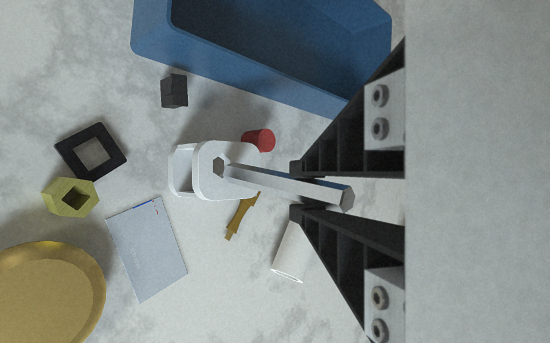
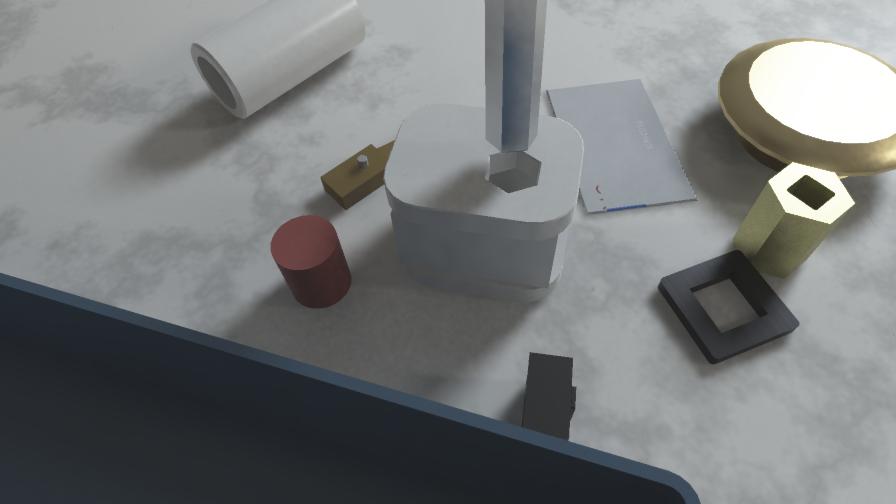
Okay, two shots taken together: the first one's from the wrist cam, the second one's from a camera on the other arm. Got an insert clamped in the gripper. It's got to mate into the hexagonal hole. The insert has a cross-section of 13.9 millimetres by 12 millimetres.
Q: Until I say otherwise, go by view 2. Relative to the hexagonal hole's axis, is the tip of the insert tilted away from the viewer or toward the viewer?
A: toward
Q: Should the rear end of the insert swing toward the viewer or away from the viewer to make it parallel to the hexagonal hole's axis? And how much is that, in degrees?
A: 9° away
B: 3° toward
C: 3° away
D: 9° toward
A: D
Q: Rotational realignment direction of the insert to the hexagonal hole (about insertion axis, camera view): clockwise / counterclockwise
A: counterclockwise
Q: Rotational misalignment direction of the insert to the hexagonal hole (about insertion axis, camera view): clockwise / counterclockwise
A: clockwise
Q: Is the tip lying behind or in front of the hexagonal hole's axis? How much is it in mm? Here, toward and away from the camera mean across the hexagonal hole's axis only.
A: behind, 4.3 mm
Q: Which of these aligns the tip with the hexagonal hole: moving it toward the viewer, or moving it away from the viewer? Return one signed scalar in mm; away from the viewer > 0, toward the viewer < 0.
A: -4.3
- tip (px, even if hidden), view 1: [230, 172]
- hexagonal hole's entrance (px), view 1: [222, 165]
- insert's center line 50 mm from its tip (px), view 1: [286, 185]
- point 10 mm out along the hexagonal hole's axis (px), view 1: [231, 165]
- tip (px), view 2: [511, 139]
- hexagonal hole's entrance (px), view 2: [512, 170]
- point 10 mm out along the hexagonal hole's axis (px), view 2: [514, 144]
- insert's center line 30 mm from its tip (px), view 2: [514, 33]
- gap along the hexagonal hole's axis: 7.2 mm
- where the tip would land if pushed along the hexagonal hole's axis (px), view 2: [510, 158]
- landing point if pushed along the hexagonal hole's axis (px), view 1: [223, 172]
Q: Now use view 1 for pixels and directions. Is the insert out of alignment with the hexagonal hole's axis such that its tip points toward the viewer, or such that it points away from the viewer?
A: toward
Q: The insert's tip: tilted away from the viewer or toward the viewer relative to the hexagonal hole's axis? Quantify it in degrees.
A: toward, 2°
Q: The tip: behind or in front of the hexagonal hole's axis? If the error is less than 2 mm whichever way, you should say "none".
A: none
